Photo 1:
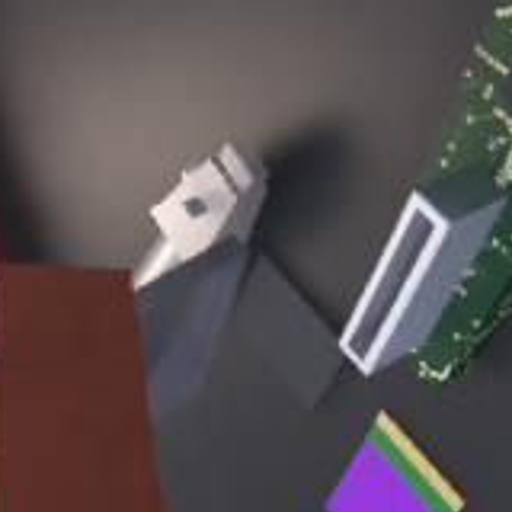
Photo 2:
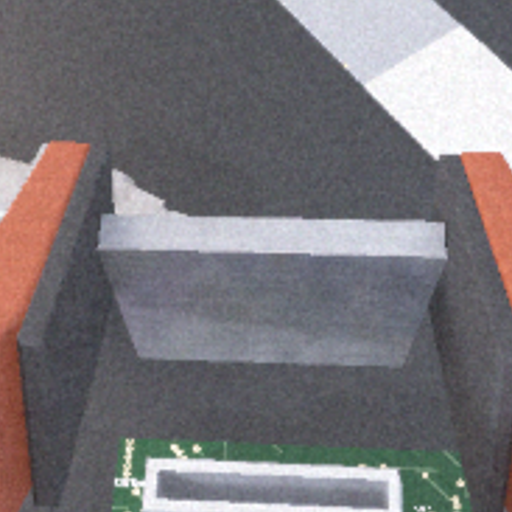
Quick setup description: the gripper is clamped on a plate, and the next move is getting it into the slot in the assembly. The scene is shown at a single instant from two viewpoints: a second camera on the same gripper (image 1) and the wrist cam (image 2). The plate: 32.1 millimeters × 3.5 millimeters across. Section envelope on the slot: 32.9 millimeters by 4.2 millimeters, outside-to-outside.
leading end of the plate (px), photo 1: [215, 318]
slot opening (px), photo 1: [388, 290]
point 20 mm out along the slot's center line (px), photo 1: [298, 336]
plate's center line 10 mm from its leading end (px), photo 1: [165, 349]
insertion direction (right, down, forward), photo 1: [0.85, -0.35, 0.38]
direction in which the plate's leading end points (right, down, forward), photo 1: [0.79, -0.43, 0.44]
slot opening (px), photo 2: [271, 489]
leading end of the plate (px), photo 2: [270, 349]
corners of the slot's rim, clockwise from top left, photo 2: [157, 469], [388, 479], [389, 510], [155, 499]
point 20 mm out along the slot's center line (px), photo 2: [273, 442]
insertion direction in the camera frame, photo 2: [0.04, 0.55, 0.84]
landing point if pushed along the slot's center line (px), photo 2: [268, 428]
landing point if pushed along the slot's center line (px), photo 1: [350, 255]

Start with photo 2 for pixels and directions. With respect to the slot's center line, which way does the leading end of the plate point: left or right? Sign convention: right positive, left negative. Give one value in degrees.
0

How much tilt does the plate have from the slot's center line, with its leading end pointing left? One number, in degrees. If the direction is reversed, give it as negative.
0

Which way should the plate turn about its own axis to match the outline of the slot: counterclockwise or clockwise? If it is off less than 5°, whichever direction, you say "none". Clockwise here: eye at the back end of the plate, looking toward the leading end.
none

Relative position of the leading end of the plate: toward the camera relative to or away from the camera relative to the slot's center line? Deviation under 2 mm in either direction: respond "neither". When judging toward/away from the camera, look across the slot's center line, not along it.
away

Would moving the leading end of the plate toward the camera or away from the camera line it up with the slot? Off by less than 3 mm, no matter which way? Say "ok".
toward

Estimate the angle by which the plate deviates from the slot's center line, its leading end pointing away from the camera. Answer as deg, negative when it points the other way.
7

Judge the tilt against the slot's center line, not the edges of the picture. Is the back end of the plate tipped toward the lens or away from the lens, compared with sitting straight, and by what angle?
Toward the lens, 7°

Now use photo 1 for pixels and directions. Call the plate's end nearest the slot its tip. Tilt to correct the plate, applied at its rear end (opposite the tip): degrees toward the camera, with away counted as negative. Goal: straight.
-3°

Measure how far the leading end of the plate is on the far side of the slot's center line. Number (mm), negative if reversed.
4.6

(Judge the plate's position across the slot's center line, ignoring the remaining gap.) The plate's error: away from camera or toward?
Away from the camera.
